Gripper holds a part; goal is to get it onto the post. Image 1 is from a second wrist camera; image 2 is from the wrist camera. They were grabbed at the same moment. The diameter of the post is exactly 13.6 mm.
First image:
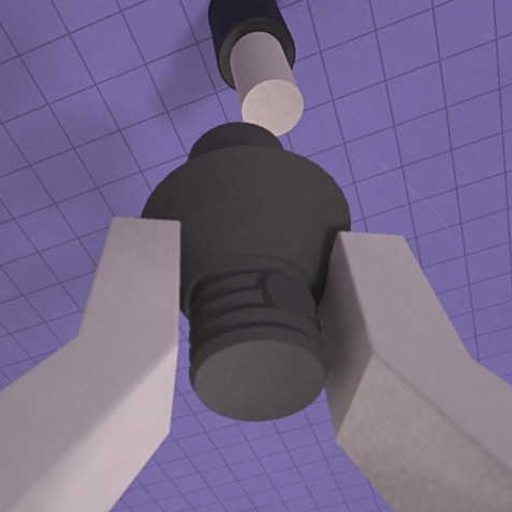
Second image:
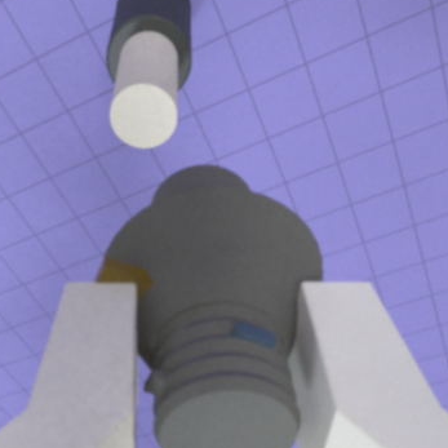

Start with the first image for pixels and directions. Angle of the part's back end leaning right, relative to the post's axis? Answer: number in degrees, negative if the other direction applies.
-3
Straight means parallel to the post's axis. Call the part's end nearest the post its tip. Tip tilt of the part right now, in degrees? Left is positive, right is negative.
-3°
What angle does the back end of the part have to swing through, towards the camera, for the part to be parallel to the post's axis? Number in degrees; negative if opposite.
1
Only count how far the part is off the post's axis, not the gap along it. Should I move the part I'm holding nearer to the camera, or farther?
I should move it farther.
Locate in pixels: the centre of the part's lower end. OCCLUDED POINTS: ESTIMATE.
[236, 166]
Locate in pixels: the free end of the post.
[272, 109]
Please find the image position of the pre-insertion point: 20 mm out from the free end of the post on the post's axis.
[287, 154]
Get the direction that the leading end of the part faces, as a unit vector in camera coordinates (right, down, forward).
[0.00, -0.67, 0.74]
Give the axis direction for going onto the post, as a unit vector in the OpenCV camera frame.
[-0.04, -0.65, 0.76]
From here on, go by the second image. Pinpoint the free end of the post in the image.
[143, 117]
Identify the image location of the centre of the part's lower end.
[202, 211]
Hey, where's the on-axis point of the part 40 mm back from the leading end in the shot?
[221, 384]
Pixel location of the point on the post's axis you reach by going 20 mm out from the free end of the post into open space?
[138, 167]
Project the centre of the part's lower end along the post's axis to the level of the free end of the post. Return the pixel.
[198, 130]
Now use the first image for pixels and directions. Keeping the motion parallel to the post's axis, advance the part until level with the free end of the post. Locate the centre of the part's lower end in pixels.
[223, 94]
